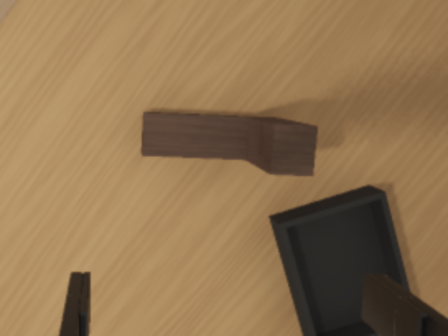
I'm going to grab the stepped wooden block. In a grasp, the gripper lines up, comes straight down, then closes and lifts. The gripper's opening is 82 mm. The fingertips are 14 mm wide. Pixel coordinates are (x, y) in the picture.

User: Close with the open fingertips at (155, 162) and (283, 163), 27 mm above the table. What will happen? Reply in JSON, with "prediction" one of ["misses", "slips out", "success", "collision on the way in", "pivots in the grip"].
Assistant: {"prediction": "collision on the way in"}
